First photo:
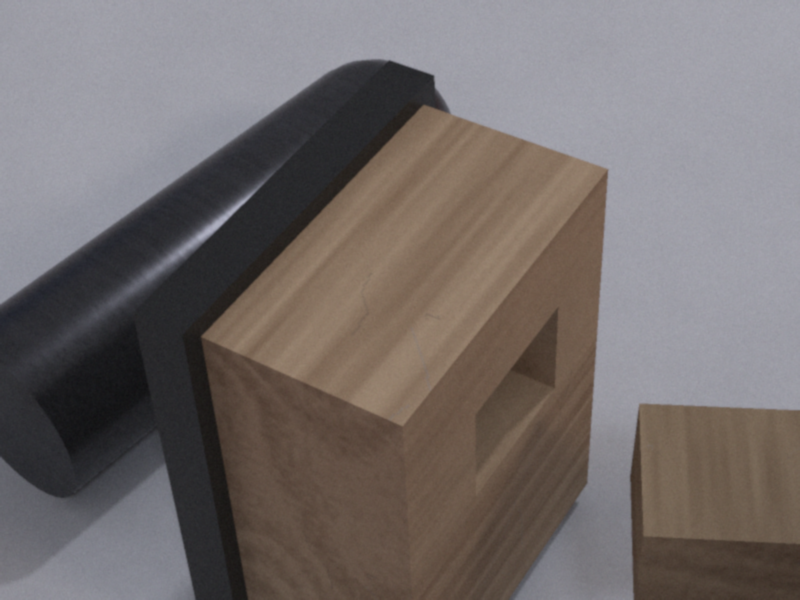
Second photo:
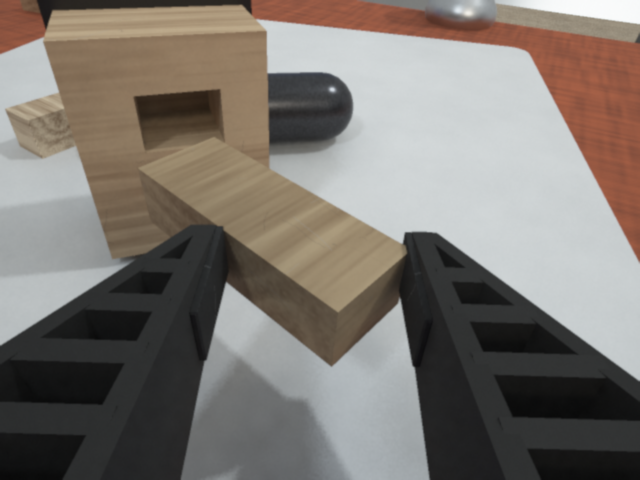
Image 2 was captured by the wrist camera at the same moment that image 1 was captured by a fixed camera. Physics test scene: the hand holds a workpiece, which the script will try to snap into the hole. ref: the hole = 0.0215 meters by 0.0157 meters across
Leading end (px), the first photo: [636, 504]
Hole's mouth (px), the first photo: [517, 400]
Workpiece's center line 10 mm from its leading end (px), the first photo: [716, 507]
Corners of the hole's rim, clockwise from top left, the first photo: [558, 306], [554, 388], [476, 496], [475, 414]
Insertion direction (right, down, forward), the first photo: [-0.85, -0.35, 0.40]
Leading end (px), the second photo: [182, 178]
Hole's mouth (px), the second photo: [182, 121]
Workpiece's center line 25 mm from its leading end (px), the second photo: [251, 225]
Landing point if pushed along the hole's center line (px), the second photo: [173, 143]
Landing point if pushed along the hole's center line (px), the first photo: [505, 446]

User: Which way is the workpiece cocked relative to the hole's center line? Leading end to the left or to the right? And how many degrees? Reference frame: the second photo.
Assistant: 27° left

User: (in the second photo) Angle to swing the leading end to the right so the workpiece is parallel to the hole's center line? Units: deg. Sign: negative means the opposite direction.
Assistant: 27

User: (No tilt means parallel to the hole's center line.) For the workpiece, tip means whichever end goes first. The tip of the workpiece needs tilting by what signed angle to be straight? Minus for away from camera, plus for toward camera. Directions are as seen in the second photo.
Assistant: -4°

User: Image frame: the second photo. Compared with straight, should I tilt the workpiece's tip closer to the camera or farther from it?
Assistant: Farther from the camera.

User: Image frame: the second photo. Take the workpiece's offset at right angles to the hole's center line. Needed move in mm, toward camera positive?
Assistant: 5.6 mm

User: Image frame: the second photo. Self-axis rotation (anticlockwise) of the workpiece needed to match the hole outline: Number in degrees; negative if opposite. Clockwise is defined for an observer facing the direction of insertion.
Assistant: -1

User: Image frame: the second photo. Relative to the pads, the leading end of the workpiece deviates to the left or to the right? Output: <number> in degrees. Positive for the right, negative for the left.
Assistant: -48
